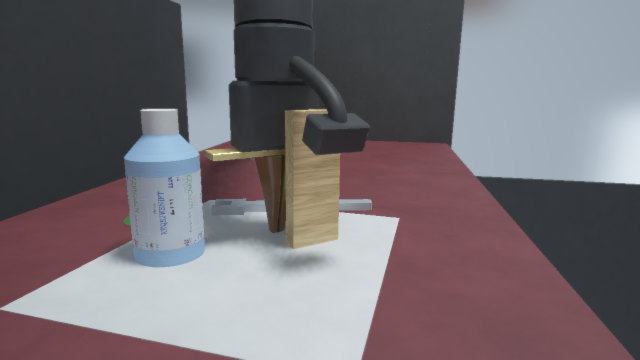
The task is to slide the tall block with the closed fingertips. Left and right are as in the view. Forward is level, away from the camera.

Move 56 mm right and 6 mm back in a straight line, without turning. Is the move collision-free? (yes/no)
no
